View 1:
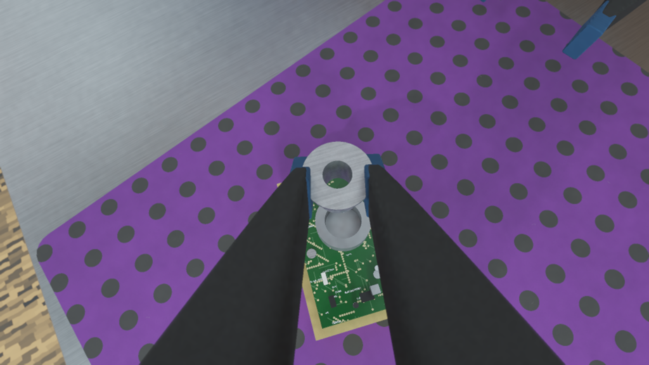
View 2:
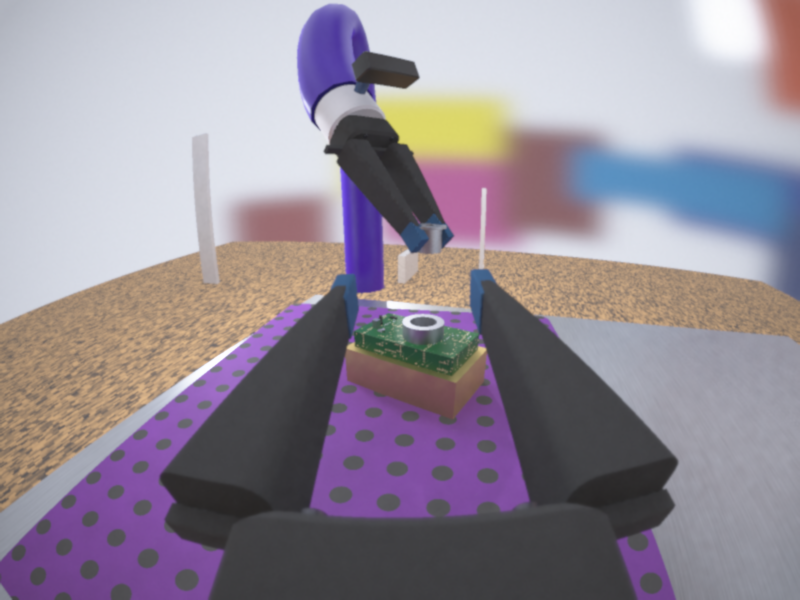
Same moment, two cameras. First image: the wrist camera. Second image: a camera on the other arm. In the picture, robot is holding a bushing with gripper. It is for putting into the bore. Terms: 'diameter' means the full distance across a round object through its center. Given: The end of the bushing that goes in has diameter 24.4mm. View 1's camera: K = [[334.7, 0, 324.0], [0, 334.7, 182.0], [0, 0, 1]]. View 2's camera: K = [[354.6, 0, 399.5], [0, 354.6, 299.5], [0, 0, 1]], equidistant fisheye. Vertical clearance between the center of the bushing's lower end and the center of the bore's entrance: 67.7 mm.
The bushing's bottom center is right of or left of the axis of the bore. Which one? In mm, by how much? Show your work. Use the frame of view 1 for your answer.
Bottom at (337, 190), bore at (343, 220)
Gap along the axis ≈ 67.7 mm
Pushed straight in, it lands at (337, 219)
Its miss has a component of 5.2 px left
Scale that way ≈ 1.41 px/mm
Offset = 5.2 / 1.41 = 3.7 mm
Final answer: Left, 3.7 mm

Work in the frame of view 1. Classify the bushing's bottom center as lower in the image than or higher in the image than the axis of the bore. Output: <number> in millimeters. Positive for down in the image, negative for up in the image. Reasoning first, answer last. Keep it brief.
Bottom at (337, 190), bore at (343, 220)
Gap along the axis ≈ 67.7 mm
Pushed straight in, it lands at (337, 219)
Its miss has a component of 0.8 px up in the image
Scale that way ≈ 1.38 px/mm
Offset = 0.8 / 1.38 = 0.6 mm
Final answer: -0.6
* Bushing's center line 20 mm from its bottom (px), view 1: (337, 177)
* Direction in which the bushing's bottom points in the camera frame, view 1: [0.05, 0.33, 0.94]
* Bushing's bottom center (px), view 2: (427, 251)
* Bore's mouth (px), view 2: (423, 321)
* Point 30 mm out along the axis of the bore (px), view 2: (423, 291)
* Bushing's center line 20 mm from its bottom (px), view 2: (428, 229)
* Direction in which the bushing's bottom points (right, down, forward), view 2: [0.00, 0.95, 0.31]
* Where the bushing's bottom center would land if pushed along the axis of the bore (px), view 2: (426, 320)

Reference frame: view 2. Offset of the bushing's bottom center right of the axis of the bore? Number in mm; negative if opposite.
3.0
